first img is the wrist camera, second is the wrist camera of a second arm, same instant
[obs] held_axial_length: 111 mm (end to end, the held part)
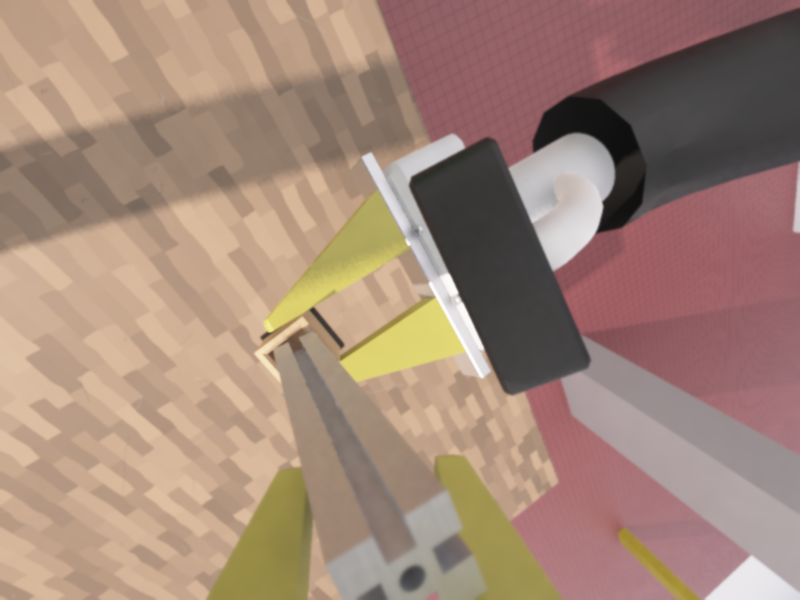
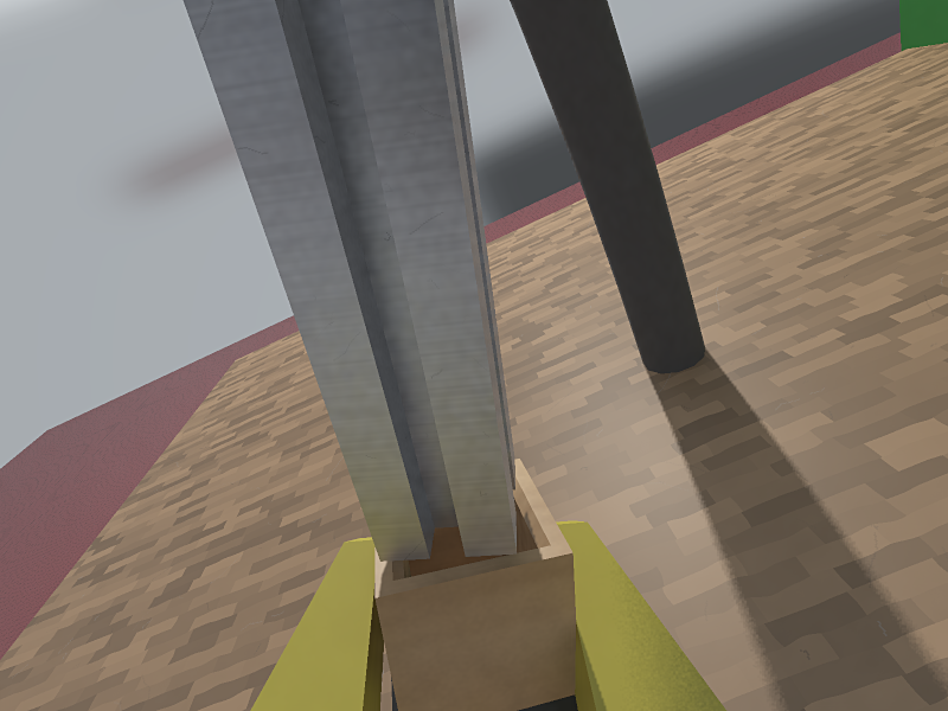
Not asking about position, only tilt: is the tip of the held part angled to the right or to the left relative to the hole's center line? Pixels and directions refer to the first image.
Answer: left
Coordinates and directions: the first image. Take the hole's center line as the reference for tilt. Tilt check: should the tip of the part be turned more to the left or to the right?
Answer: right
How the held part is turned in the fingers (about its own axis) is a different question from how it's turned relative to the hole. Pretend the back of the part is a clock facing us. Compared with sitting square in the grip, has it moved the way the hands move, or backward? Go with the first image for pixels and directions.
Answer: It has moved backward, 20°.
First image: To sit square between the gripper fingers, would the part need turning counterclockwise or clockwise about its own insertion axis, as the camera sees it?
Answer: Clockwise
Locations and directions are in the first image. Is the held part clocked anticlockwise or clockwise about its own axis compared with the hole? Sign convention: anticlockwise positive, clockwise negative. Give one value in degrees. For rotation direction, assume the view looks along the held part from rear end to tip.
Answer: -15
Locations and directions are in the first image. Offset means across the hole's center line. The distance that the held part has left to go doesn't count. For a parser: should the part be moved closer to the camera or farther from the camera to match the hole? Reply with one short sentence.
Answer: It should be moved farther from the camera.
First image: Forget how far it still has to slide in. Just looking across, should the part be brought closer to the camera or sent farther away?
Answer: farther away
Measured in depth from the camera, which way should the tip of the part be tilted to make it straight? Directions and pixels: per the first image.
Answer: Toward the camera
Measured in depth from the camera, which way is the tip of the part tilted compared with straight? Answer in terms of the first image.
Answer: Away from the camera
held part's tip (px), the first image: [302, 358]
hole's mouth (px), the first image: [297, 357]
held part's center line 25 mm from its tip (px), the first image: [311, 377]
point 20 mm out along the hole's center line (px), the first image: [292, 375]
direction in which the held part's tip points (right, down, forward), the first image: [-0.34, -0.10, 0.93]
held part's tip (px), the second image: [453, 505]
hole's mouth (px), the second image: [460, 515]
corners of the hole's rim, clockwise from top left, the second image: [396, 494], [505, 472], [537, 541], [403, 571]
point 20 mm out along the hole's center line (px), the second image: [441, 365]
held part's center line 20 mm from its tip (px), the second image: [422, 363]
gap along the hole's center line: 2.6 mm
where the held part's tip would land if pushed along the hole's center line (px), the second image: [456, 523]
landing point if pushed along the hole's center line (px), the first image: [302, 356]
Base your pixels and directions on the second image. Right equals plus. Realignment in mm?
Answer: 0.7 mm
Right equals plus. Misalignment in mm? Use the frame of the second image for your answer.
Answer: -0.7 mm
